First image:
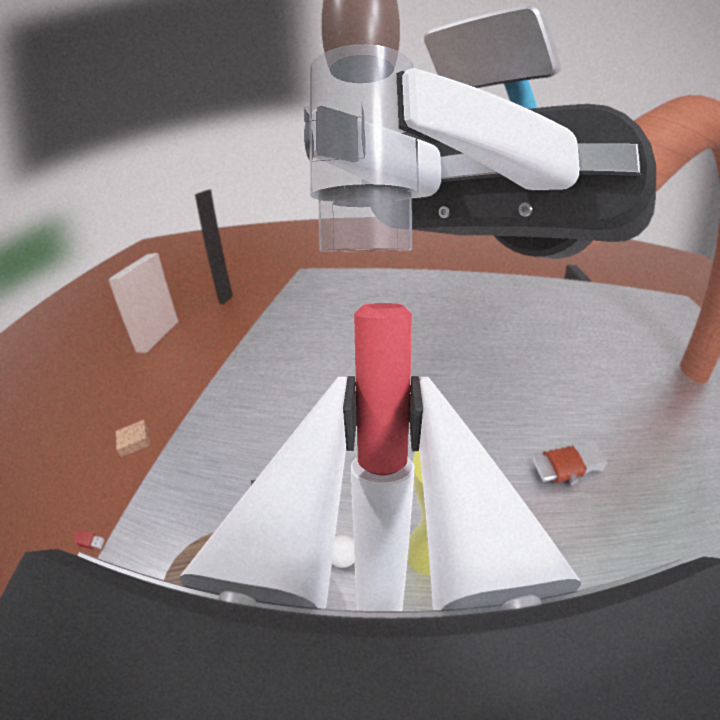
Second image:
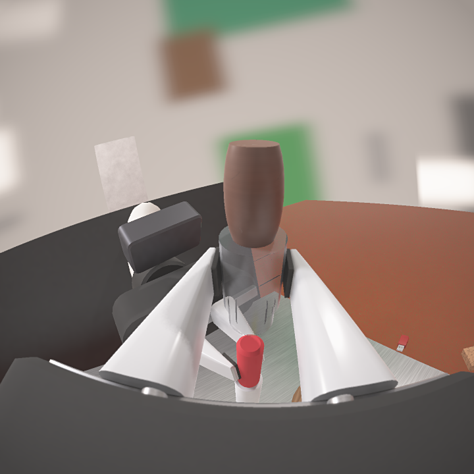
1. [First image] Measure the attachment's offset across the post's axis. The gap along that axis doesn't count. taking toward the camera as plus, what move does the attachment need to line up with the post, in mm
-4.5 mm
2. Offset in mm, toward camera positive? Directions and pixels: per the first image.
4.5 mm
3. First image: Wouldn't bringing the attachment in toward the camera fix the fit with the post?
No
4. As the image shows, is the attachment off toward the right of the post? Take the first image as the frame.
No
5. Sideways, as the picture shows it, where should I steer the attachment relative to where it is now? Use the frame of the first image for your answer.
Further right
